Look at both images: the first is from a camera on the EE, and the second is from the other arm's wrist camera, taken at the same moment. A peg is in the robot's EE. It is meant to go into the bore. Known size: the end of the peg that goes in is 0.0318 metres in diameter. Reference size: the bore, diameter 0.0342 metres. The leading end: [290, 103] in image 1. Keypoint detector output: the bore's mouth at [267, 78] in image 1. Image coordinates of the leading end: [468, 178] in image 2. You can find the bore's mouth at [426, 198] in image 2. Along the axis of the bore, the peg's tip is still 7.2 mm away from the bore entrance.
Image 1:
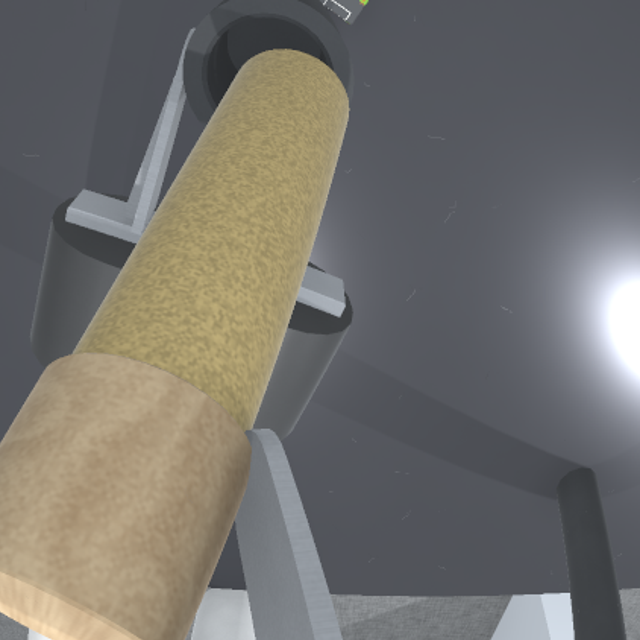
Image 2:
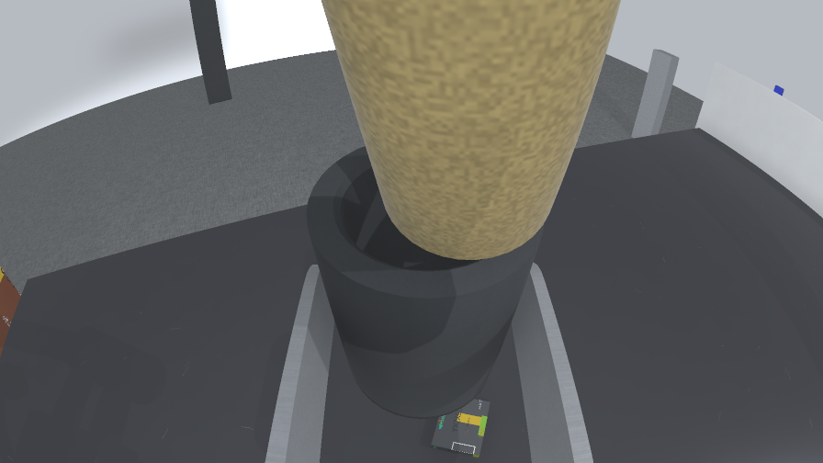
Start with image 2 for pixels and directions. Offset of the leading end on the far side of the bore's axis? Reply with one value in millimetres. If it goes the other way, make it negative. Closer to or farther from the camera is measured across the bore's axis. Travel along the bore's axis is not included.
-2.0
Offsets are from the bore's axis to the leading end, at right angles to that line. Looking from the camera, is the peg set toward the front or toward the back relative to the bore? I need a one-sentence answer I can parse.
It is set toward the front.
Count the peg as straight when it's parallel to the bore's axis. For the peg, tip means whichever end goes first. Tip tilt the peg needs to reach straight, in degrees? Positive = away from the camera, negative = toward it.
-18°
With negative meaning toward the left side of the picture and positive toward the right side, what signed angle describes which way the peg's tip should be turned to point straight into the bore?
-4°
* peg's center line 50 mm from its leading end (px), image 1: [242, 215]
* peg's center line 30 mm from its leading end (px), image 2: [470, 40]
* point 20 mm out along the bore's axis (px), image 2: [428, 107]
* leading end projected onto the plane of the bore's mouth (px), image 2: [464, 208]
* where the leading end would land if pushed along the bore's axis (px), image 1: [290, 97]
